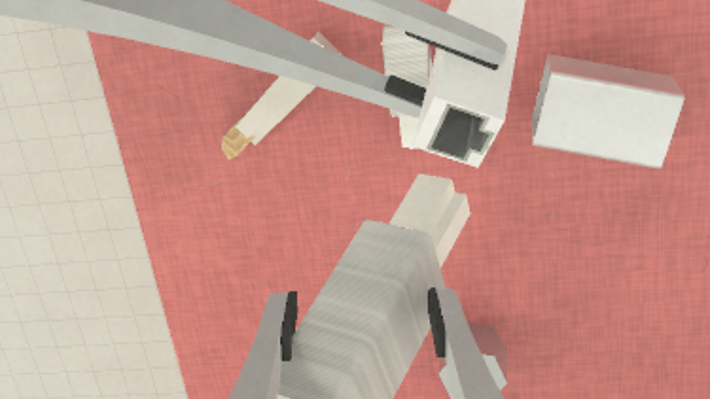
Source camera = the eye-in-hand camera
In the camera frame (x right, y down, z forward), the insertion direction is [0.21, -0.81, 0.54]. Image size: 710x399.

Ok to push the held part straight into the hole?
Not yet. Tilt the held part's rear end 14.3° right, pivoting on its tip. Turn it 28.6° clockwise, as seen from its rear end. Move the held part 2.6 mm towards the camera. Then slide it straight in.
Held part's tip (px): [441, 198]
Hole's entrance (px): [457, 133]
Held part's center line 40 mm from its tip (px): [342, 371]
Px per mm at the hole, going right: 5.3
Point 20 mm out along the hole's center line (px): [440, 214]
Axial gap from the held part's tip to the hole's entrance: 14.1 mm
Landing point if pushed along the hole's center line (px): [453, 142]
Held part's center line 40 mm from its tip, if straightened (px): [401, 388]
